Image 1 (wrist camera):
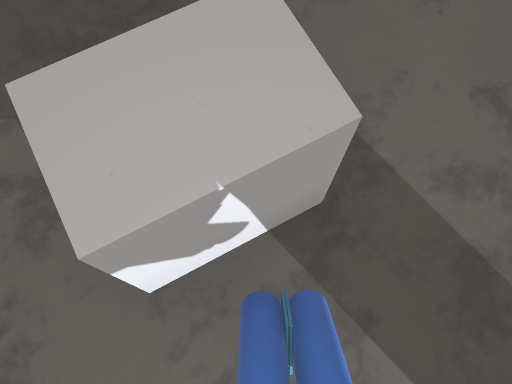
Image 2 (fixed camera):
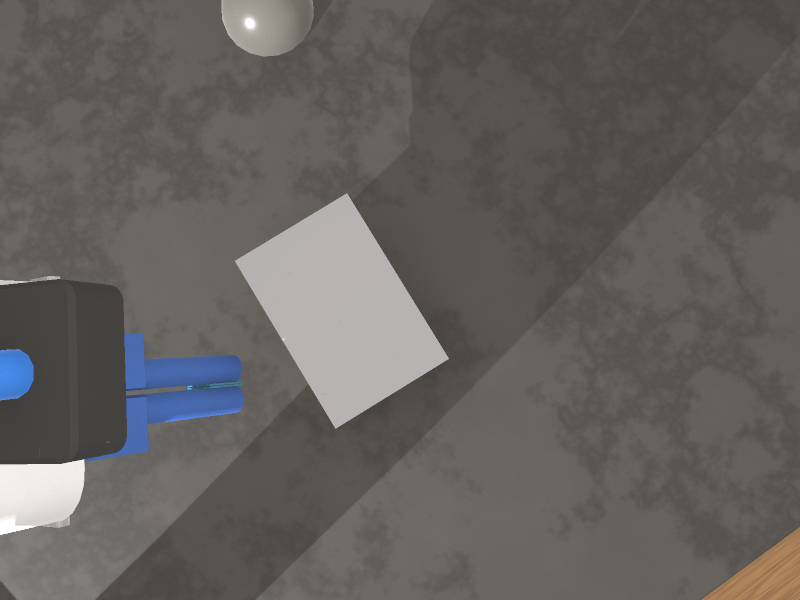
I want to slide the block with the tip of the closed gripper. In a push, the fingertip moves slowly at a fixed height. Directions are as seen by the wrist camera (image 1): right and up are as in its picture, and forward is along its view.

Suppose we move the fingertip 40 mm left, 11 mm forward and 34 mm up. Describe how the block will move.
It slides, and turns clockwise by about 20° (seen from above).

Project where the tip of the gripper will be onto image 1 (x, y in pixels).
(174, 212)

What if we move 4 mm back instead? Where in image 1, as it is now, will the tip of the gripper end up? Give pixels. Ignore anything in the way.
(284, 315)

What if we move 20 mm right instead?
(341, 312)
